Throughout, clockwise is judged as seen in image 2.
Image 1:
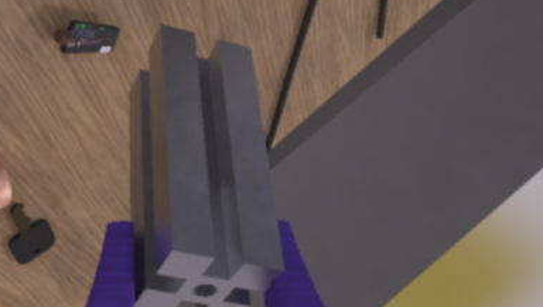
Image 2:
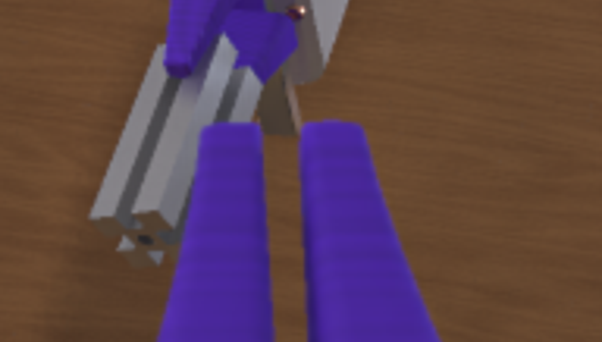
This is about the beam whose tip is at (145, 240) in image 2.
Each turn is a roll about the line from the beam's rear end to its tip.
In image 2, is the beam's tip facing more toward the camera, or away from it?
toward

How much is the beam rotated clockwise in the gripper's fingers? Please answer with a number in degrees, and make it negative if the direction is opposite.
-20
